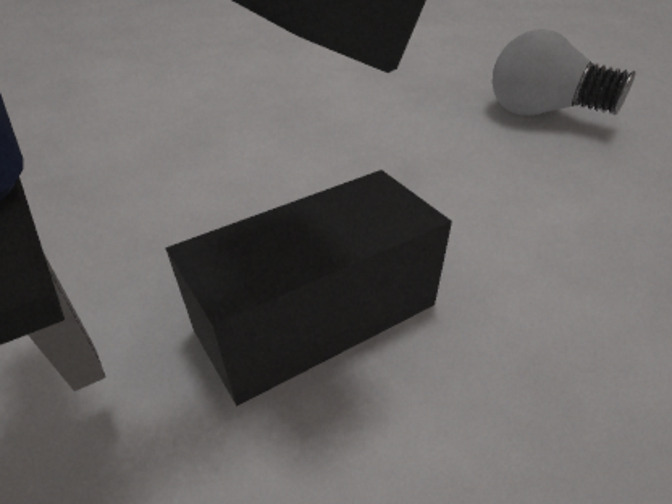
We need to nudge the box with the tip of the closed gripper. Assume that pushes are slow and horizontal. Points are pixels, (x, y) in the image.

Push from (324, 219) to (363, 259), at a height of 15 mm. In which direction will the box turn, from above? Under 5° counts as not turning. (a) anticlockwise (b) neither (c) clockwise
c
